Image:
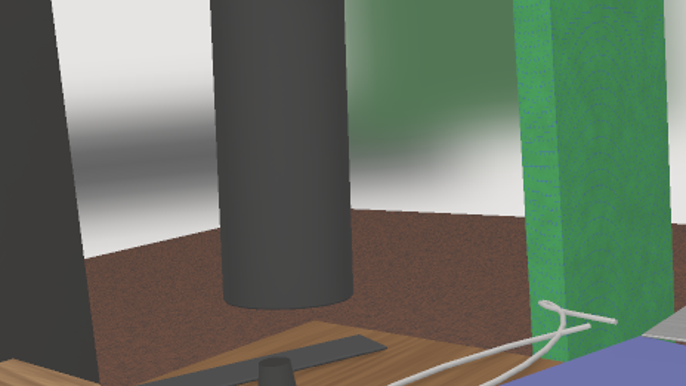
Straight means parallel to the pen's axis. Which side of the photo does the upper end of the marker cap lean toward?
The right.

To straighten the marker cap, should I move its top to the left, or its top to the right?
Top to the left

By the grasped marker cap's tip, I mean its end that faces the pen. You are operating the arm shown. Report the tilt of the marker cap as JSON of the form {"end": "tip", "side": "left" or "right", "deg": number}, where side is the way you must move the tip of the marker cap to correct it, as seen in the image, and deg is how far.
{"end": "tip", "side": "right", "deg": 3}

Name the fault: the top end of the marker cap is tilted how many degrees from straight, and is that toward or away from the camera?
3 degrees away from the camera

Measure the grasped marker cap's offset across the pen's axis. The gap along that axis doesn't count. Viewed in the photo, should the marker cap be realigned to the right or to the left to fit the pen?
Left

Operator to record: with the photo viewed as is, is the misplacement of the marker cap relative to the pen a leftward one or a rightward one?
Rightward

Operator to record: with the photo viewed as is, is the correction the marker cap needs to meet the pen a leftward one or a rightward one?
Leftward

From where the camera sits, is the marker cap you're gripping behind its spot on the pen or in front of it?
Behind

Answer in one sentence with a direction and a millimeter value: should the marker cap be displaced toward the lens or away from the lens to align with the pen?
It should be displaced 14.1 mm toward the lens.

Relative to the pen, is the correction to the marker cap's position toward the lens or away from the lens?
Toward the lens
